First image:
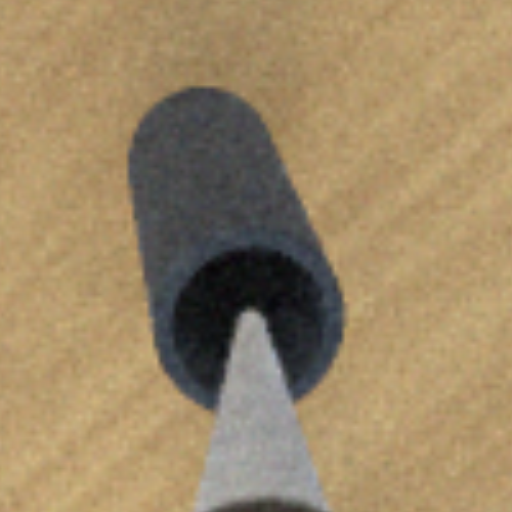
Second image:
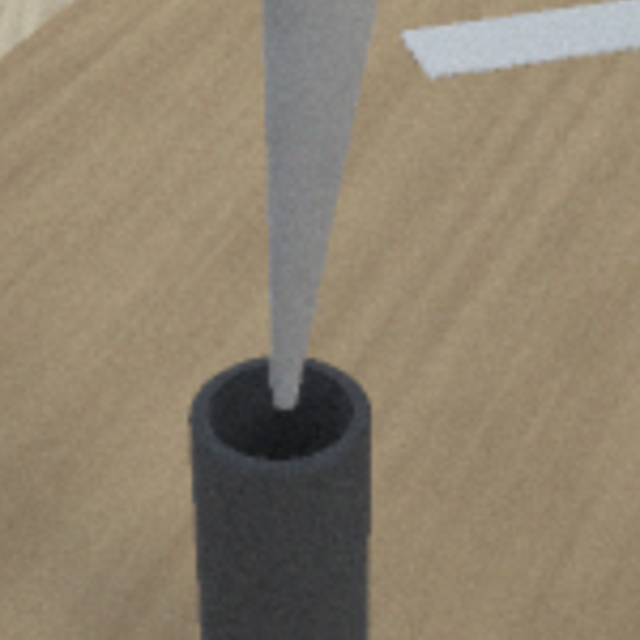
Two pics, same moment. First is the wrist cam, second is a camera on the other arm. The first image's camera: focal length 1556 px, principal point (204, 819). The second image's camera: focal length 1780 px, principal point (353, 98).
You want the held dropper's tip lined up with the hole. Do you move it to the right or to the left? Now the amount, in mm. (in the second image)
0 mm
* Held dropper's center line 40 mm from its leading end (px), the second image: (316, 34)
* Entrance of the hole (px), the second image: (280, 410)
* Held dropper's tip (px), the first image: (251, 323)
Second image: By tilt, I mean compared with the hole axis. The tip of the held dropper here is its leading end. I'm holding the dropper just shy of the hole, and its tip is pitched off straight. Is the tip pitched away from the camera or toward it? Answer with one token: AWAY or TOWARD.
TOWARD
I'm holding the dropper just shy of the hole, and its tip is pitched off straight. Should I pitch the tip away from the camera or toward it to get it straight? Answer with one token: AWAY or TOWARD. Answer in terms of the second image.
AWAY
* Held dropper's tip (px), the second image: (284, 401)
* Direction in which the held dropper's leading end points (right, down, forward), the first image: [0.01, -0.60, 0.80]
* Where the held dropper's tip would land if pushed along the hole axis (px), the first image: (249, 316)
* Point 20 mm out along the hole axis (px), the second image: (276, 242)
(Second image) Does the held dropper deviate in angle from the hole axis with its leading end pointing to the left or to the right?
Left
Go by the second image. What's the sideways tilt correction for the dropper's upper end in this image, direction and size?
Left, 5°
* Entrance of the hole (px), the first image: (249, 326)
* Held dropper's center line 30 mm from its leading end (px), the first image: (257, 457)
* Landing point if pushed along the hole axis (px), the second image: (284, 415)
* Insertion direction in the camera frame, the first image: [-0.08, -0.60, 0.80]
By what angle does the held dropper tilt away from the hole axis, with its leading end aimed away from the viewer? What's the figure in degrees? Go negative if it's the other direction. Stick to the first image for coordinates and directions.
2
